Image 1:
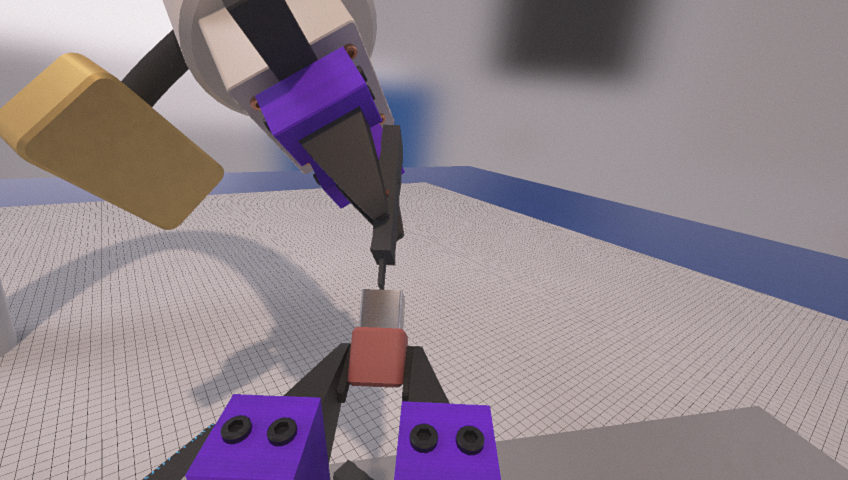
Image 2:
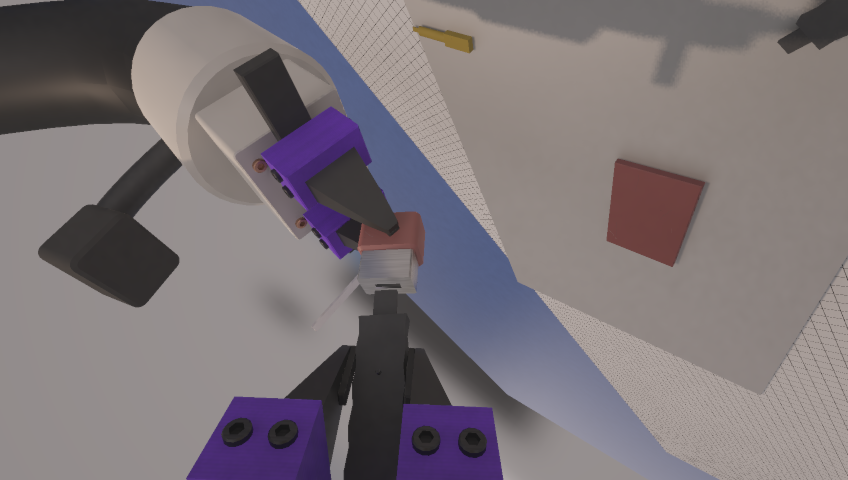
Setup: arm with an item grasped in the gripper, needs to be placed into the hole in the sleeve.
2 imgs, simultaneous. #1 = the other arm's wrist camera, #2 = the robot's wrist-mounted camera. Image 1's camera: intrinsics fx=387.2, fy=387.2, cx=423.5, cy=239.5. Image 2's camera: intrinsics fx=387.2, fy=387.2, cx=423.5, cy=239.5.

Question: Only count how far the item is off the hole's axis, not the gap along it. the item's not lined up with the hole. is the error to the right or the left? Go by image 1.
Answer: to the left
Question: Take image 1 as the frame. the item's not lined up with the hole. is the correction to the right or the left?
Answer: to the right
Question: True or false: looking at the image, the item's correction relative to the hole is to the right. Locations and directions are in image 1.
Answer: True
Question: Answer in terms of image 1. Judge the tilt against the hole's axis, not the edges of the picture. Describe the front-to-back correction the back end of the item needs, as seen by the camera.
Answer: Leaning toward the camera
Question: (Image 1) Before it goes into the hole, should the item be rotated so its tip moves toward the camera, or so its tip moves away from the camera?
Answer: It should be rotated so its tip moves away from the camera.
